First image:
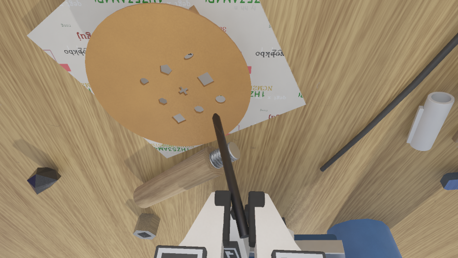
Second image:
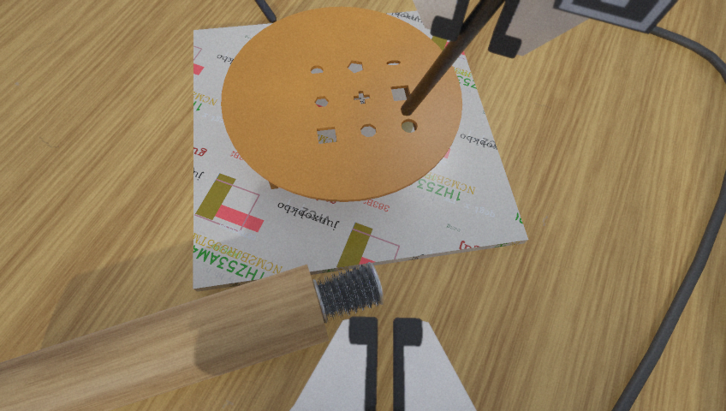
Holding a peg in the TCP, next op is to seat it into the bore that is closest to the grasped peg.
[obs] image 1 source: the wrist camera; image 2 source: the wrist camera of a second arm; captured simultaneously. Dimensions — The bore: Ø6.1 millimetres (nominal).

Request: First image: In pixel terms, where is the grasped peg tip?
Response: [215, 114]
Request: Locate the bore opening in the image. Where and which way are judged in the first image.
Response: [220, 99]
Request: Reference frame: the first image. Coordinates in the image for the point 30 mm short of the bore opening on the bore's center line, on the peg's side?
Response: [216, 135]
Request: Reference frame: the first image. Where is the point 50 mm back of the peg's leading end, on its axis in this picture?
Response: [235, 195]
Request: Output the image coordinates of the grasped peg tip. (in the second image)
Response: [404, 113]
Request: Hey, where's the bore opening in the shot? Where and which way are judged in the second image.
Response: [409, 125]
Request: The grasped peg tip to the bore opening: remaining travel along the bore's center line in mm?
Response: 10.2 mm
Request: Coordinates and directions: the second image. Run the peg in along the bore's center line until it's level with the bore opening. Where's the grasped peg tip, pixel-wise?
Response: [401, 129]
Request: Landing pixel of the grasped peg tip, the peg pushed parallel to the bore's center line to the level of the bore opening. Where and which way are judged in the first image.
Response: [216, 103]
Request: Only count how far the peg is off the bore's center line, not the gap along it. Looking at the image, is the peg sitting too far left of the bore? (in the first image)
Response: Yes
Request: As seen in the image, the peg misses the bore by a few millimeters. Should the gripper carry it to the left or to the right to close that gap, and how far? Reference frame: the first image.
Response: To the right, 2.0 mm
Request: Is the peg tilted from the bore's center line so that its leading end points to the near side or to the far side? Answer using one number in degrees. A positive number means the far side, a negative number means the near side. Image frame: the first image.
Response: -6
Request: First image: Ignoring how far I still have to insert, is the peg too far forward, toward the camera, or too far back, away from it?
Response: It's too far back.
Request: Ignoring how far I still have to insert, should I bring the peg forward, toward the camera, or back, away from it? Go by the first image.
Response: I should bring it forward.
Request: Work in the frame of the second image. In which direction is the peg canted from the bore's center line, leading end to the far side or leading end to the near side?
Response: Far side
